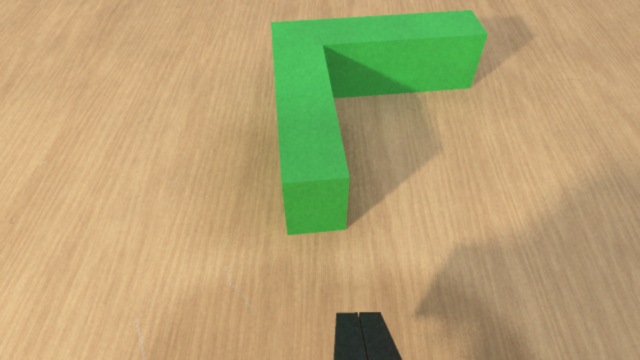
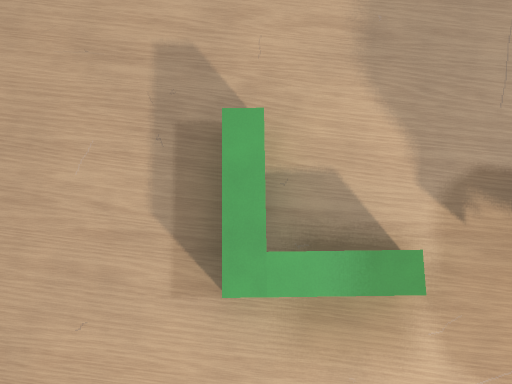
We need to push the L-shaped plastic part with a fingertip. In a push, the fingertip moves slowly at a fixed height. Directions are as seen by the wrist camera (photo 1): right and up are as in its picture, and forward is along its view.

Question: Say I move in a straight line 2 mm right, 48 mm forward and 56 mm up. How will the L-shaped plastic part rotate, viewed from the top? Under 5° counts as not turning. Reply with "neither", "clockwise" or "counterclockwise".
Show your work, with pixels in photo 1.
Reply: The push goes from [358, 342] to [352, 140].
In photo 1, it goes mostly up.
The center of mass is at [347, 86]. Projected to the push's height, it's at [348, 69].
The push's line passes through the center of mass.
Pushing up, through the center of mass, slides it with almost no turn.
Answer: neither

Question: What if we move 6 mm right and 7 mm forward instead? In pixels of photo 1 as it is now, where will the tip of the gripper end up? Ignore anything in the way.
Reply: [378, 333]
